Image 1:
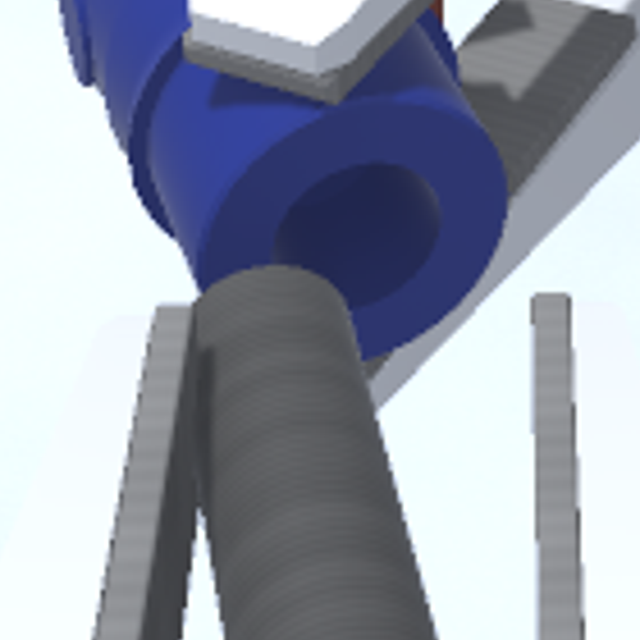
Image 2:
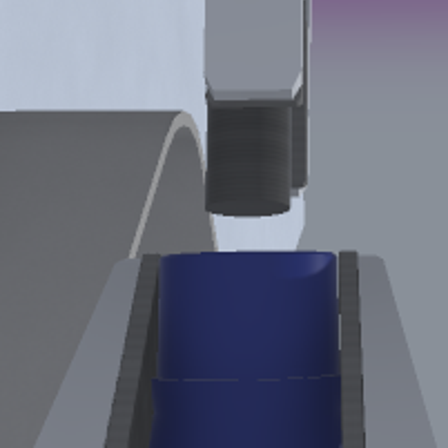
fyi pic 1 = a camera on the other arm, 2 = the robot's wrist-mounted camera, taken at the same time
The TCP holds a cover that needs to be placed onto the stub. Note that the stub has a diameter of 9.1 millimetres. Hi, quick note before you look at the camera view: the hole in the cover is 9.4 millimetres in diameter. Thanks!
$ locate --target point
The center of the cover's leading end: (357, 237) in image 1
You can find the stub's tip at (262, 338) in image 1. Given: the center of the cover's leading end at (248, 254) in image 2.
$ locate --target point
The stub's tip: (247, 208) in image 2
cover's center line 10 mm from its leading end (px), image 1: (304, 132)
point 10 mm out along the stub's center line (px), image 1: (235, 217)
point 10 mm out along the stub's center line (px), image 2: (246, 307)
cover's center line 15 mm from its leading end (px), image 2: (248, 417)
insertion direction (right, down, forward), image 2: [-0.01, -0.91, 0.42]
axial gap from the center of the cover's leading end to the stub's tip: 6 mm
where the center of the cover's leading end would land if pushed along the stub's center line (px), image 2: (249, 196)
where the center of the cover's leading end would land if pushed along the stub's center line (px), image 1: (377, 307)
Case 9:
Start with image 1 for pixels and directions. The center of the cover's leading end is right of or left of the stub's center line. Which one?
right
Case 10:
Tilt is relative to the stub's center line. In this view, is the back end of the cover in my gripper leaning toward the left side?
Yes
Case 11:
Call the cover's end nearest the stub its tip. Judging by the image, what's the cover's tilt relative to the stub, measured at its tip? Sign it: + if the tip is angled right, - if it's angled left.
7°
